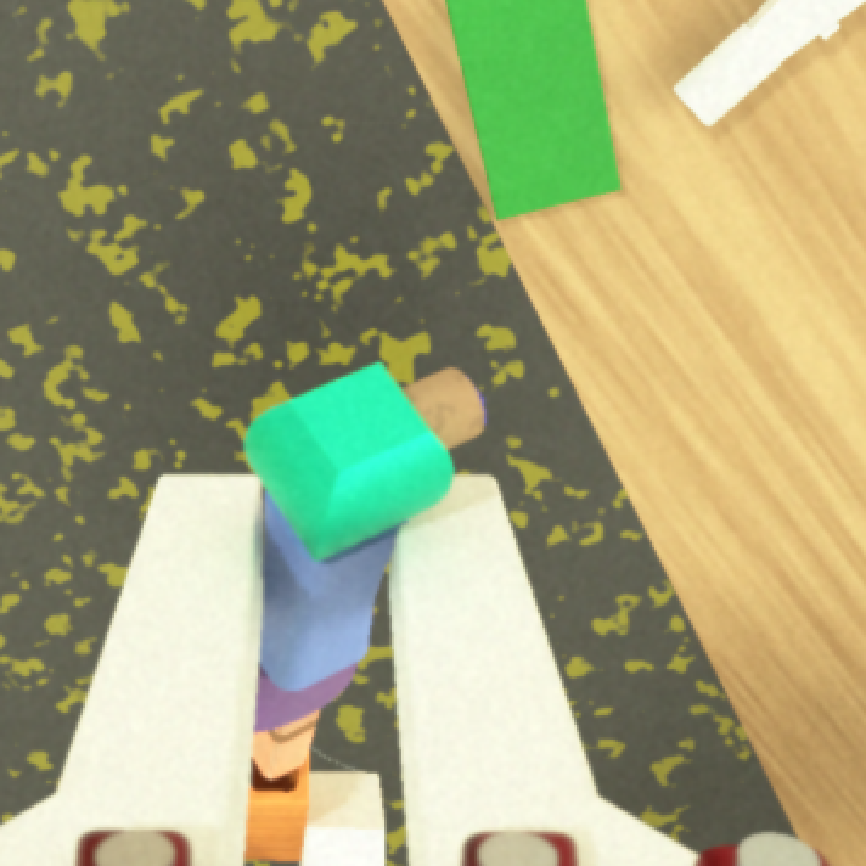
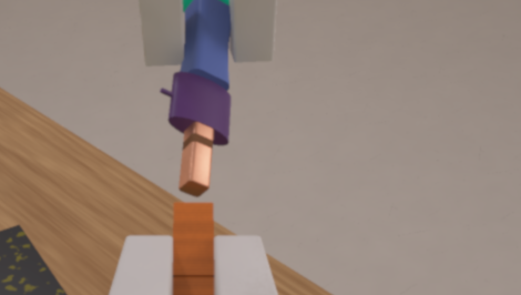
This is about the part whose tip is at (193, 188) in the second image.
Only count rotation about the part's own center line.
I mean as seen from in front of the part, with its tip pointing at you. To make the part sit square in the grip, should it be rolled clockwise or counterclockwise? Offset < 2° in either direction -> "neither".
Counterclockwise

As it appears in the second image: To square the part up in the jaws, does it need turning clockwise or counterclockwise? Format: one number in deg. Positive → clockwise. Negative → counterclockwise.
-32

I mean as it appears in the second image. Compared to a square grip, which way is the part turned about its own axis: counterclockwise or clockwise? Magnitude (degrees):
Clockwise, 32°

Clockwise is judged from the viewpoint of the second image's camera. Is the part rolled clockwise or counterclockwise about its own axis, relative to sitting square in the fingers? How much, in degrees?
Clockwise, 32°

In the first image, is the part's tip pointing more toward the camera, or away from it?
Away
